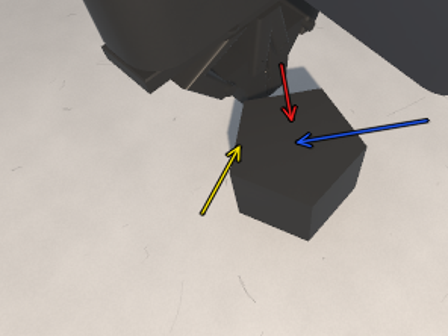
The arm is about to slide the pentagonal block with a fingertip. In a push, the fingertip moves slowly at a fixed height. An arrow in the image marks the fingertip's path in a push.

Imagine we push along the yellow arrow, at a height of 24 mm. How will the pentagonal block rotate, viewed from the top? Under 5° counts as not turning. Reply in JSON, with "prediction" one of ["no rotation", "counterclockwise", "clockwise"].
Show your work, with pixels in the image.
The push goes from (202, 213) to (238, 147).
In the image, it goes mostly up.
The center of mass is at (294, 163). Projected to the push's height, it's at (294, 155).
The push's line passes left of the center of mass.
Pushing up, left of the center of mass, turns it clockwise.
Answer: {"prediction": "clockwise"}
